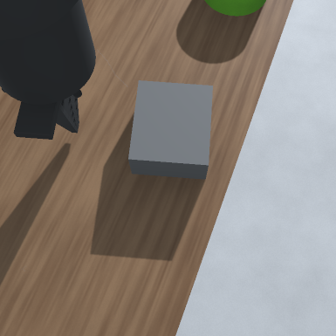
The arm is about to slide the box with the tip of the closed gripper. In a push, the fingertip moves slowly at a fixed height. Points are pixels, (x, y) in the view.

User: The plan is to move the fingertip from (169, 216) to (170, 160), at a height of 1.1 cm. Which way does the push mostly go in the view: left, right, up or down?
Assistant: up

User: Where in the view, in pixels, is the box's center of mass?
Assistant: (172, 129)

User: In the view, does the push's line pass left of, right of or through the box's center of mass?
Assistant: Through it

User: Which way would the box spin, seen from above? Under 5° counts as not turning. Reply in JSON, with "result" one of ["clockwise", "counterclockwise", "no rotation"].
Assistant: {"result": "no rotation"}
